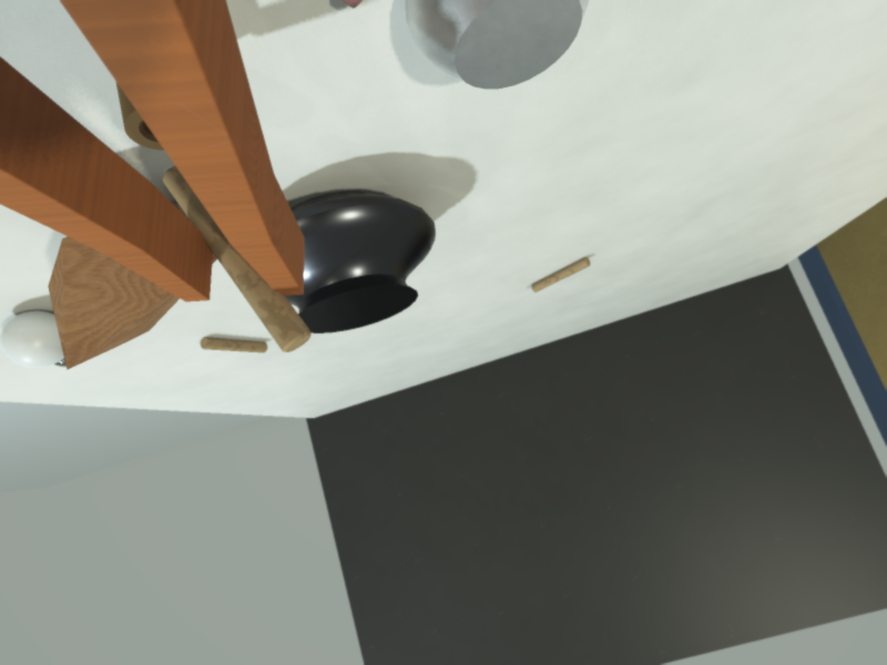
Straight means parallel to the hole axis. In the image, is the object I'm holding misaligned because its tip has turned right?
No
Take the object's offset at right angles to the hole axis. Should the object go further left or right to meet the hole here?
left
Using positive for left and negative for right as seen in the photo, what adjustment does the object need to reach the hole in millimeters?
+0.8 mm
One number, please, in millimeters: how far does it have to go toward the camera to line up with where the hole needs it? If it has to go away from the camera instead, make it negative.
+7.0 mm
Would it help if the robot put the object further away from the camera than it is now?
No
